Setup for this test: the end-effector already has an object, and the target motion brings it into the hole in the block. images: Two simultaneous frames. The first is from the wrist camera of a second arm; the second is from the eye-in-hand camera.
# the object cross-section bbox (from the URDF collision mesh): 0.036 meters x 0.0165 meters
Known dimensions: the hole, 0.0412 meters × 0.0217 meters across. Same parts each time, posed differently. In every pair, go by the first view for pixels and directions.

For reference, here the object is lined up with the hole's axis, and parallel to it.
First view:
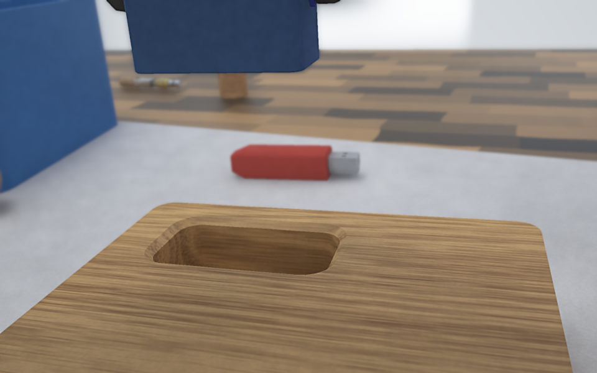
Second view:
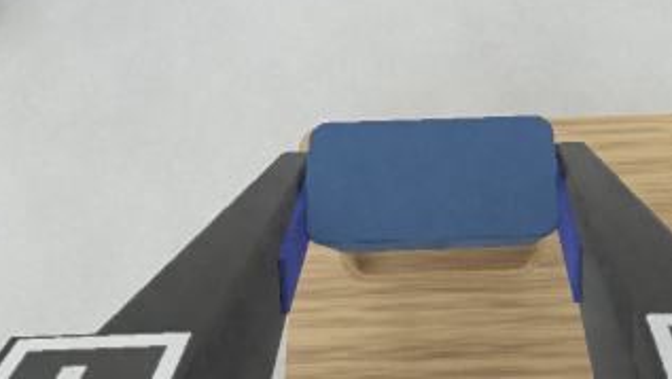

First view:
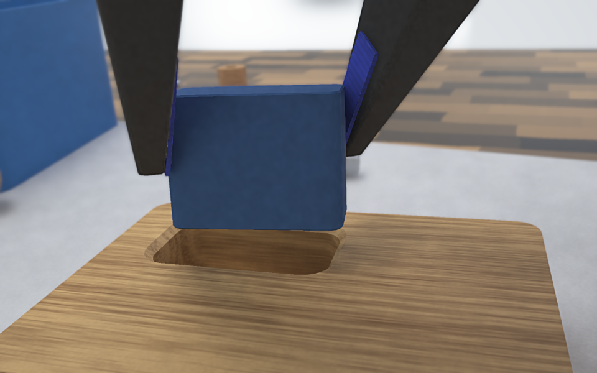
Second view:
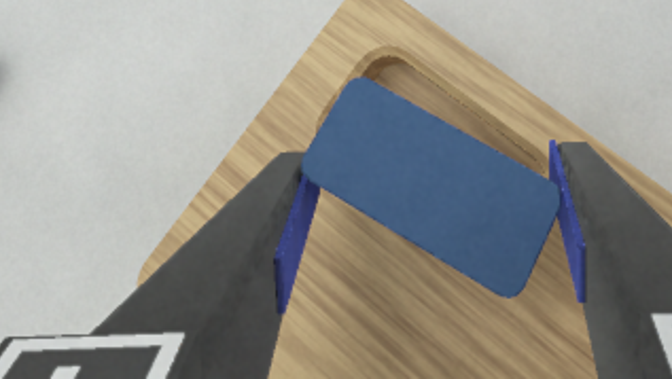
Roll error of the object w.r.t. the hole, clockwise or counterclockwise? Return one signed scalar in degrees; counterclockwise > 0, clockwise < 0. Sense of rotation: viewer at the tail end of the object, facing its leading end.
8
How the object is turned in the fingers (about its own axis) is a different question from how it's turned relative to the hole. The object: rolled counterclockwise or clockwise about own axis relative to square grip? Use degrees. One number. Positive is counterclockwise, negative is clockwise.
-30
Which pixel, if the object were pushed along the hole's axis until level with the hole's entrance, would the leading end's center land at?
(265, 251)

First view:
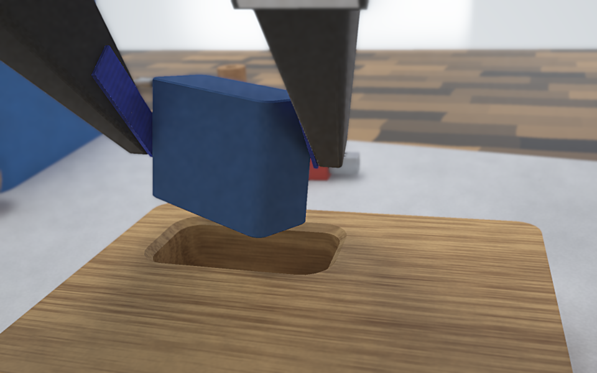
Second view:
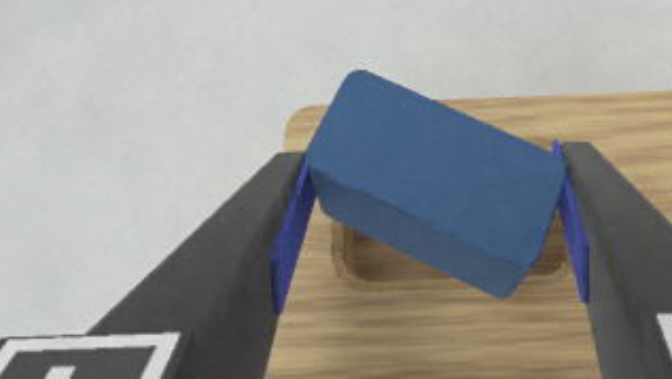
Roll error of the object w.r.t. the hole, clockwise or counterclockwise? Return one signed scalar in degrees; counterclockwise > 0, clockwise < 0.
-25
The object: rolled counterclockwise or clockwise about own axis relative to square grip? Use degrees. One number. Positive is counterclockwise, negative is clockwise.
-25
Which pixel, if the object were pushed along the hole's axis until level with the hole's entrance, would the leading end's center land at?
(229, 241)

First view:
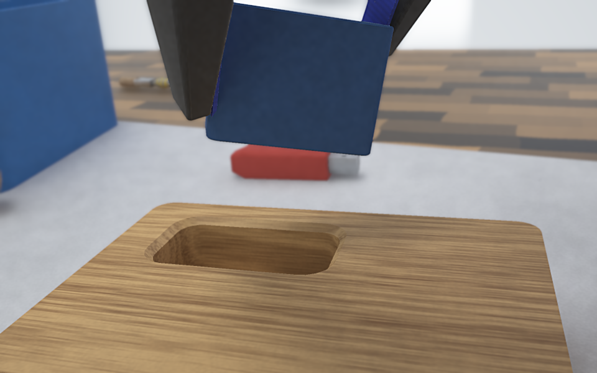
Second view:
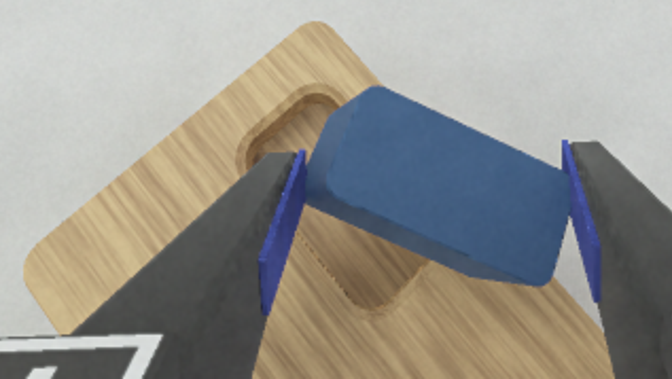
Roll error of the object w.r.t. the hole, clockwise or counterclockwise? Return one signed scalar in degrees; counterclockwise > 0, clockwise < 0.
25
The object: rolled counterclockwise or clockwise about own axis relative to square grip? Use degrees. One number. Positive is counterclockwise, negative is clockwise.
-23
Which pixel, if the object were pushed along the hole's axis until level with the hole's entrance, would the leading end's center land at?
(292, 230)
